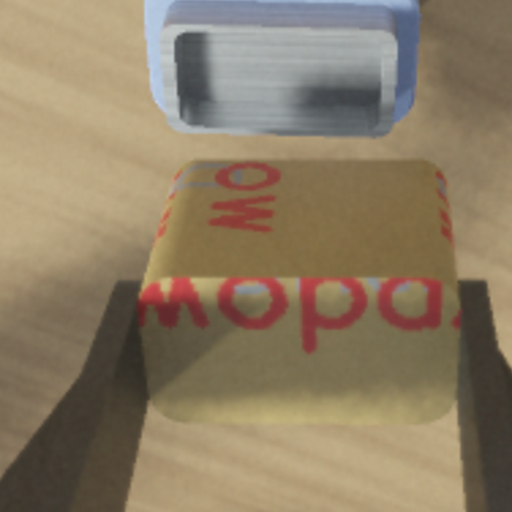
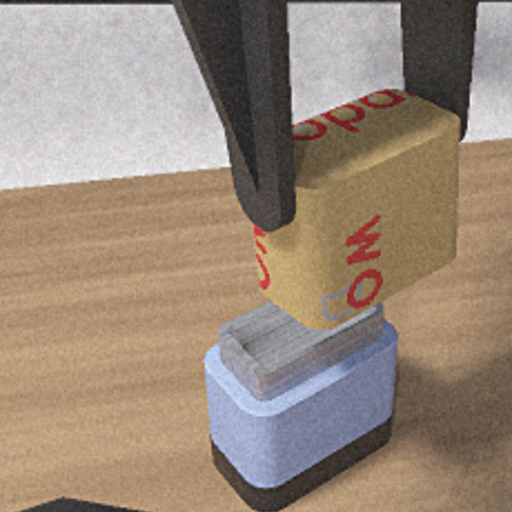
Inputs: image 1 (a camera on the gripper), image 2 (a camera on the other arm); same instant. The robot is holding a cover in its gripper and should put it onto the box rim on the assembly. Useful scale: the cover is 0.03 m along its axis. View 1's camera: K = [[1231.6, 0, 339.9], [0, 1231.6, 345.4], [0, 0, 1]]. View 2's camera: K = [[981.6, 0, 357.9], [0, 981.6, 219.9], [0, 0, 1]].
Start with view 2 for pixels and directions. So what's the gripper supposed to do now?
Tilt the cover's rear end 3° right and 5° to the near side, pivoting on its leading end. Shift the cover 11.6 mm left and 6.0 mm to the far side. Then push it straight on.
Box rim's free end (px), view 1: (278, 83)
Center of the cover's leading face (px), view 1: (310, 227)
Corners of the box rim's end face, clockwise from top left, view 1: (157, 23), (398, 30), (392, 138), (166, 132)
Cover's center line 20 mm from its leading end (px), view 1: (304, 306)
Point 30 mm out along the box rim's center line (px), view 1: (264, 200)
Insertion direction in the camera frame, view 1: [0.02, -0.66, 0.75]
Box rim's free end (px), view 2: (302, 318)
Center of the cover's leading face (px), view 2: (359, 270)
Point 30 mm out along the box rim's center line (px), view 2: (301, 206)
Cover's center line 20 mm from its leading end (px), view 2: (356, 183)
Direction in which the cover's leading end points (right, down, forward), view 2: [0.03, 0.84, 0.55]
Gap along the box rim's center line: 19.0 mm
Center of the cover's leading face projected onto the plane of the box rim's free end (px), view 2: (357, 339)
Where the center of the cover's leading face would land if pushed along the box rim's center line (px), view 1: (316, 153)
